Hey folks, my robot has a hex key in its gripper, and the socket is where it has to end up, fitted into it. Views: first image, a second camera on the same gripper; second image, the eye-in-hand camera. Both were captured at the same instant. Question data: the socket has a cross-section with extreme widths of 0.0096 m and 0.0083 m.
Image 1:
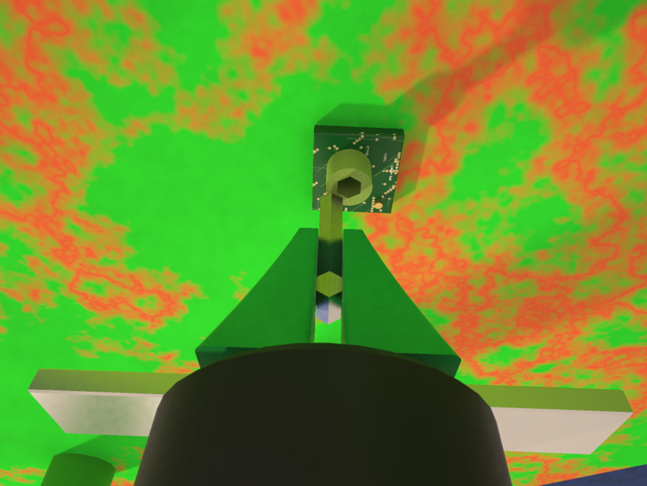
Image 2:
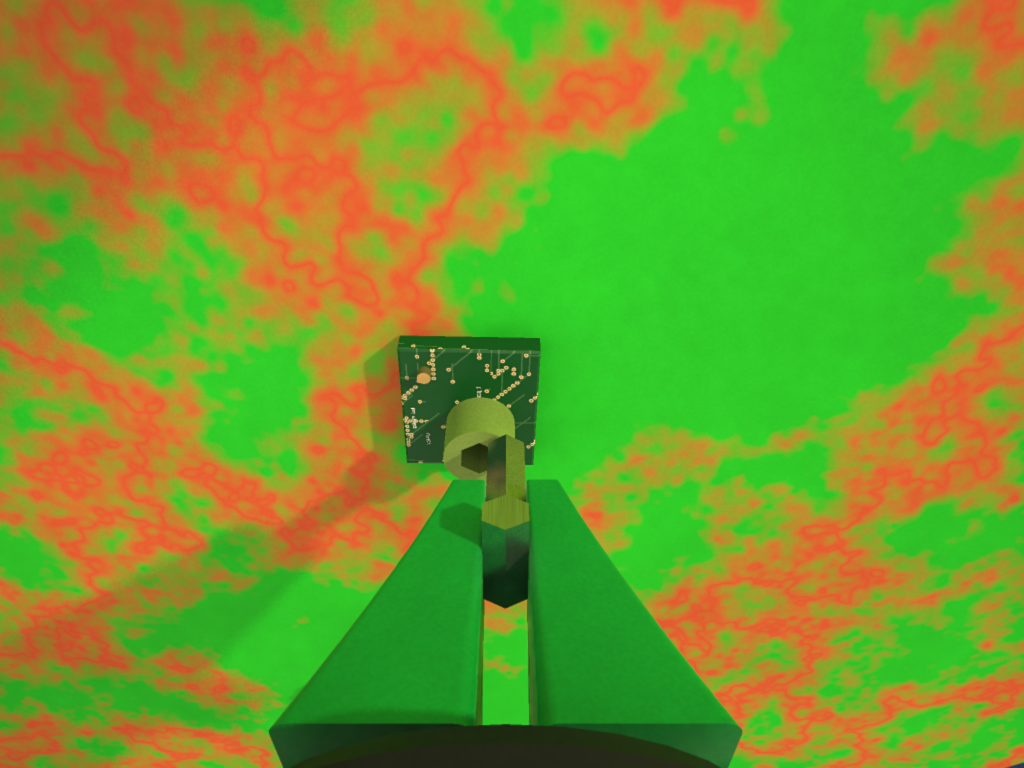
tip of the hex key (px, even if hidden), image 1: (331, 200)
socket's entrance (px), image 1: (349, 187)
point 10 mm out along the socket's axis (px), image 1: (349, 205)
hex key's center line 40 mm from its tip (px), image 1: (328, 299)
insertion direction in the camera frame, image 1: [0.04, -0.69, 0.72]
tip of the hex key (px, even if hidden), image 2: (506, 450)
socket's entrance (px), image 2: (479, 458)
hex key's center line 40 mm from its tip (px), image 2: (505, 582)
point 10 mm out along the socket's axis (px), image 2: (477, 491)
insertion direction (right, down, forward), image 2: [0.00, -0.62, 0.79]
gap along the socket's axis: 2.0 mm
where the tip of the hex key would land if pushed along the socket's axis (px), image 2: (506, 443)
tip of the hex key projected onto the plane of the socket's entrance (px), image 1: (331, 197)
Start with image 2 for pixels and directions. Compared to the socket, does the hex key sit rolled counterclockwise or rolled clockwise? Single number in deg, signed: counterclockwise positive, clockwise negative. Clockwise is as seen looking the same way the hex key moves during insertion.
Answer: +1
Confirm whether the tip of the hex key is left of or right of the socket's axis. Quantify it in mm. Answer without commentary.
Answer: right, 6.0 mm
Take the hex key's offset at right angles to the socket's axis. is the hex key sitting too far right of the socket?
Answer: yes
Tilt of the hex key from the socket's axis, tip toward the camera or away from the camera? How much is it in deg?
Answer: away, 9 deg
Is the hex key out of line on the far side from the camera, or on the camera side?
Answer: On the camera side, 4.7 mm.
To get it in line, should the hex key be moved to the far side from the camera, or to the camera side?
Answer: To the far side from the camera, 4.7 mm.
